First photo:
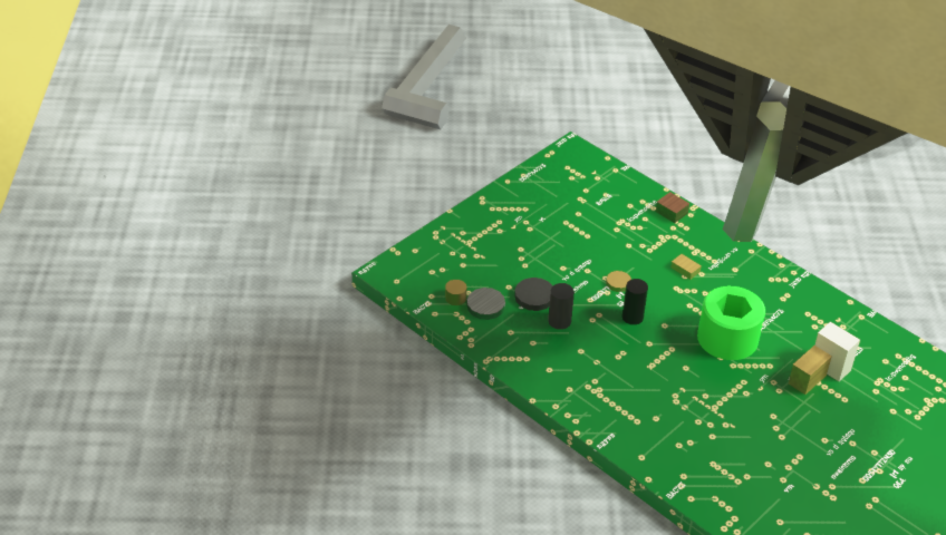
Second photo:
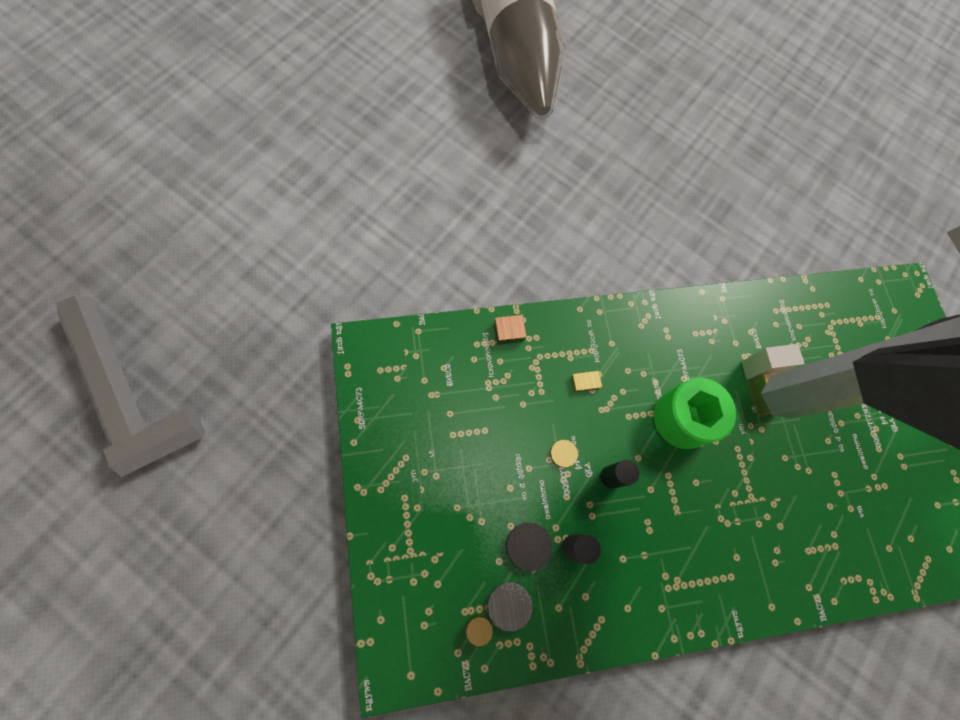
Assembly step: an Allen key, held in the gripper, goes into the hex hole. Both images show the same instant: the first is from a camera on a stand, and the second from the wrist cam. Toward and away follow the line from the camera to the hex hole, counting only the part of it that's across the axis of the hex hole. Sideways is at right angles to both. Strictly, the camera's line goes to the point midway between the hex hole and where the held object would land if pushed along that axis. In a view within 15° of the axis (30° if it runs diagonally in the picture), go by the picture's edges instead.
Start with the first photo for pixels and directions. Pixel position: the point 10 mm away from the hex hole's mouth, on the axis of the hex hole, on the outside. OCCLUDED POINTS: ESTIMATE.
(742, 266)

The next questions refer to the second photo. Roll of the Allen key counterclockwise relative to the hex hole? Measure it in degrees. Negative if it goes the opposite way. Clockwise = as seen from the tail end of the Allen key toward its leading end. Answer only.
16

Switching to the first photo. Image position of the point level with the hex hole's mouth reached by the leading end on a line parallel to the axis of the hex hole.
(723, 312)

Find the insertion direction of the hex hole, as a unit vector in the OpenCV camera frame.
[-0.02, 0.73, 0.69]

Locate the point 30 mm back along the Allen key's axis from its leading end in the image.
(780, 108)

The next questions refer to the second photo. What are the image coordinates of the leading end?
(779, 397)

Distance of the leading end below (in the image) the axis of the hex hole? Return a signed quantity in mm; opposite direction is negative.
2.6

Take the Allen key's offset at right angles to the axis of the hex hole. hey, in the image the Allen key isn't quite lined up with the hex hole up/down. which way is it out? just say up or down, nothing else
down

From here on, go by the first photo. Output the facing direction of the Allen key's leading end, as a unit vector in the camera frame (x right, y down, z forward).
[-0.07, 0.63, 0.77]

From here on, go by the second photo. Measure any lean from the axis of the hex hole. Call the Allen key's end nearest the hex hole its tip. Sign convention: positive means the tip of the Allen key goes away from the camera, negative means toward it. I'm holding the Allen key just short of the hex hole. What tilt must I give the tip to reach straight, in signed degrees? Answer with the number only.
6

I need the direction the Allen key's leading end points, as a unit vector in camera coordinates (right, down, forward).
[-0.23, 0.26, 0.94]

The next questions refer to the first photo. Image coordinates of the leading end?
(739, 231)

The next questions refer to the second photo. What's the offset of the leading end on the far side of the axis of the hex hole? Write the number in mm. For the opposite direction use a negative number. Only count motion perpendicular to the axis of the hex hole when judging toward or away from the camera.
-1.1

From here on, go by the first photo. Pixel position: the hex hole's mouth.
(734, 306)

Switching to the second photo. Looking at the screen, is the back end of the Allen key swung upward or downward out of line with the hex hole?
downward

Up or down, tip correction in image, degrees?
Down 5°

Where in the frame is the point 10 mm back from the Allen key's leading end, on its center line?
(841, 381)

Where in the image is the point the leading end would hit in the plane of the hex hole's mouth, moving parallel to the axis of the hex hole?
(707, 424)

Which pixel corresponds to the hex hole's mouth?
(705, 408)

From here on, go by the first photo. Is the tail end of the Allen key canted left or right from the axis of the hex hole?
Right
